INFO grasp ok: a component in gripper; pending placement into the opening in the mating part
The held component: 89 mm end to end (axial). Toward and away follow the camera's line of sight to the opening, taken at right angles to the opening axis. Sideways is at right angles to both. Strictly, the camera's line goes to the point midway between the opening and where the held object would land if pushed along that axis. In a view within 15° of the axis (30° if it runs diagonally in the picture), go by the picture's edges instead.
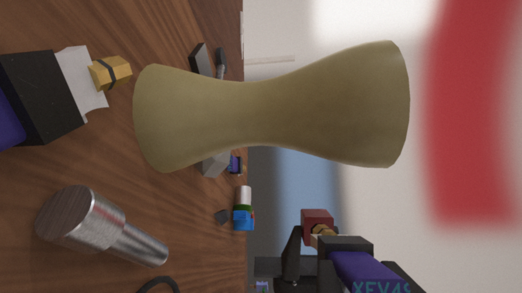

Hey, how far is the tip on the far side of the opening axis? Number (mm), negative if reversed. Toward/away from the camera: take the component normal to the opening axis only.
-7.9
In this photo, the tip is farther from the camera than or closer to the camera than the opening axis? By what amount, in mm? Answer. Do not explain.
Closer, 7.9 mm
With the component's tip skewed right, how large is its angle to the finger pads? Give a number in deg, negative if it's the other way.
-3
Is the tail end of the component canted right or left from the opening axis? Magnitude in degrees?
Right, 6°
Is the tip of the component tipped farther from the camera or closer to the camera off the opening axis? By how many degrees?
Farther, 5°
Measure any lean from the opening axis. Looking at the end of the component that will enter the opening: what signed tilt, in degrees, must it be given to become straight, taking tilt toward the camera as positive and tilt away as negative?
5°
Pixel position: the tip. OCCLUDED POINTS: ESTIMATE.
(321, 232)
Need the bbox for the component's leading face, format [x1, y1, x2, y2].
[313, 224, 329, 241]
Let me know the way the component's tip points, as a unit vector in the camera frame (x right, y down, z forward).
[-0.01, 0.11, 0.99]
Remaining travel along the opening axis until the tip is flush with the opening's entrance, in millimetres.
22.5 mm
